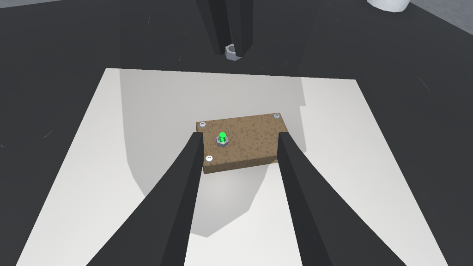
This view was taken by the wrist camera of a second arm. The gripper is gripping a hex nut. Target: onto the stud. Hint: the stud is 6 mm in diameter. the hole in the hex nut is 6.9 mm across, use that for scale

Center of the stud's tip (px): x=222, y=134
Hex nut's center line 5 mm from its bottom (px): x=233, y=49
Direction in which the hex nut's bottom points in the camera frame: [-0.08, 0.62, 0.78]
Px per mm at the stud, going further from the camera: 0.9
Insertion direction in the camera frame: [-0.09, 0.62, 0.78]
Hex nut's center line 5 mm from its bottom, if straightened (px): x=233, y=49
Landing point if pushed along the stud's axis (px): x=226, y=128
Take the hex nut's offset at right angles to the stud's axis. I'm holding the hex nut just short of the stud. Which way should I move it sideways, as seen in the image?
Left.
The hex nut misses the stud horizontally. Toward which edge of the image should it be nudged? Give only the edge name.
left
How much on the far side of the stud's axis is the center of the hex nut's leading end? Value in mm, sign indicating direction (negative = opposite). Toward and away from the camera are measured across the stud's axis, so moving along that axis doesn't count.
7
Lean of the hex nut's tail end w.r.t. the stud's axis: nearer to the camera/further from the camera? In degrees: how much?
Unclear from this view: probably between 20° nearer and 10° further. A closer look or another angle would help.
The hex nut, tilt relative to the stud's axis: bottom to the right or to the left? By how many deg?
Unclear from this view: probably between 25° left and 6° right. I'd look again from closer, or from another side.
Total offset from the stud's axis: 8 mm
